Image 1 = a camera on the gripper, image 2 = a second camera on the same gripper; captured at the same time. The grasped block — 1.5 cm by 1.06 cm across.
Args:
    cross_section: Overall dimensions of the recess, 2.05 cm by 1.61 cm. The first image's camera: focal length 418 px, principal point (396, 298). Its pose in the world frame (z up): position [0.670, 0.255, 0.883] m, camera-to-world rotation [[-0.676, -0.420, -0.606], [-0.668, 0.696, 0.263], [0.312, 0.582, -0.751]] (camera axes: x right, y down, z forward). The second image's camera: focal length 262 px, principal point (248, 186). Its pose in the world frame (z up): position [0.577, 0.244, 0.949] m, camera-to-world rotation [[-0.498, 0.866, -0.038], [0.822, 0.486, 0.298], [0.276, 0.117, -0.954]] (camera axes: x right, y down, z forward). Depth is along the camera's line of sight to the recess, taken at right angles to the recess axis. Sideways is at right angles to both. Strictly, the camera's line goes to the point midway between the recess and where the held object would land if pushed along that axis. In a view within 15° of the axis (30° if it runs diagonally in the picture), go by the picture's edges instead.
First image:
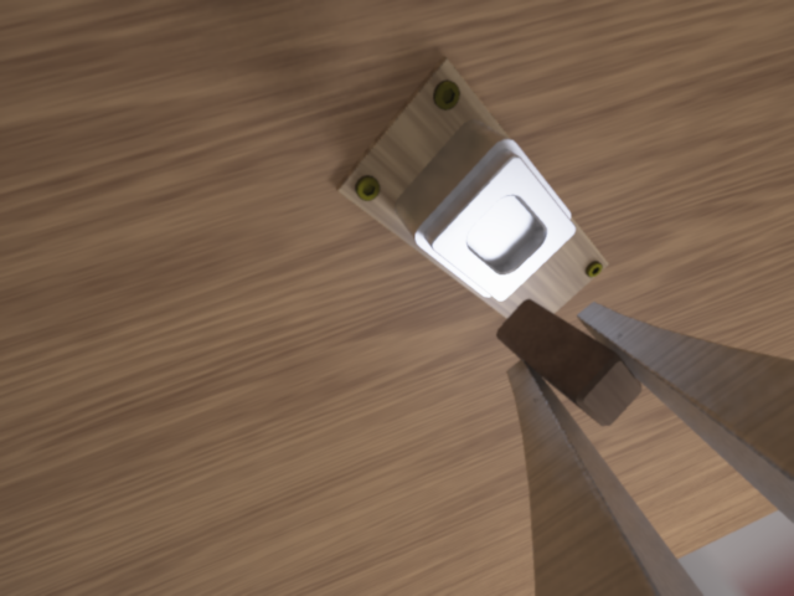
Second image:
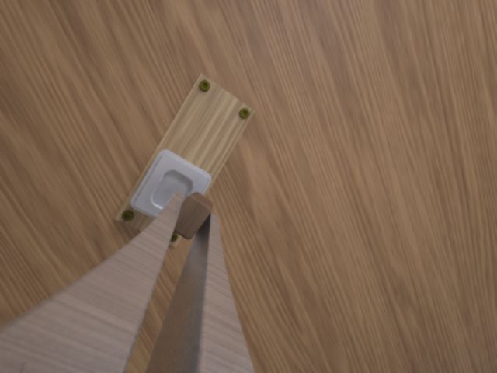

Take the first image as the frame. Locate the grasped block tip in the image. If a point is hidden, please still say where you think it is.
(524, 330)
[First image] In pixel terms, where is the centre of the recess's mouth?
(508, 237)
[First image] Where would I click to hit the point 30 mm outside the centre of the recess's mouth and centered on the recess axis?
(586, 310)
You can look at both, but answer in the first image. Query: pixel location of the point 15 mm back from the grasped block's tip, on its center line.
(578, 369)
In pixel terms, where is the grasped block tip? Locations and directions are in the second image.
(195, 209)
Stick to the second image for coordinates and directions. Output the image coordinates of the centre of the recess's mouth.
(172, 191)
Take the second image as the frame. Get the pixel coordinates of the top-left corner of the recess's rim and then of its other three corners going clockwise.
(168, 167), (195, 182), (176, 215), (148, 201)
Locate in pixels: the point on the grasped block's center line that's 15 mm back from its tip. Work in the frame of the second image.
(192, 214)
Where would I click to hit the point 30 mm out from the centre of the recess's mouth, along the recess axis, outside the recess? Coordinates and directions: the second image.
(172, 201)
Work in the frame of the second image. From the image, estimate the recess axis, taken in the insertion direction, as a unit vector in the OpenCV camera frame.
[-0.28, -0.12, 0.95]
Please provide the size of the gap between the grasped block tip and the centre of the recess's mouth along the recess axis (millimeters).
23
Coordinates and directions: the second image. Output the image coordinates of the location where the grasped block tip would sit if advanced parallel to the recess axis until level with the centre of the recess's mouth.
(192, 201)
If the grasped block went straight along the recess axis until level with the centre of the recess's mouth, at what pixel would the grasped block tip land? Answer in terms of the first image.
(475, 272)
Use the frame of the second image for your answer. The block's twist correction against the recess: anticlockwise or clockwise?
The twist correction is anticlockwise.
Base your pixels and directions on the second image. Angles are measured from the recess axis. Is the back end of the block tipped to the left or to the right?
left
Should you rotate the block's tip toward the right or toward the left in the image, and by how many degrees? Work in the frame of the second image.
Toward the left, 11°
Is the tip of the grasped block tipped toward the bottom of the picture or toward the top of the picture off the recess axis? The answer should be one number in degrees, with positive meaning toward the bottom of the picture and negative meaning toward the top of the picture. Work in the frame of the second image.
5
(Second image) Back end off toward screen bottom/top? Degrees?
Toward screen top, 5°
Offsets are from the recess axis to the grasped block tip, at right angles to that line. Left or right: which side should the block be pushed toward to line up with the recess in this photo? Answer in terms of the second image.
left
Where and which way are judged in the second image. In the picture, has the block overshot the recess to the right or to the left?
It has overshot to the right.
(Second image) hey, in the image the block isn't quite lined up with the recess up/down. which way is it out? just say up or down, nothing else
down
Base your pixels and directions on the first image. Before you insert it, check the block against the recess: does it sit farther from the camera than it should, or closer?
Farther
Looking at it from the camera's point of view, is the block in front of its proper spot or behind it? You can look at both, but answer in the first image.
behind
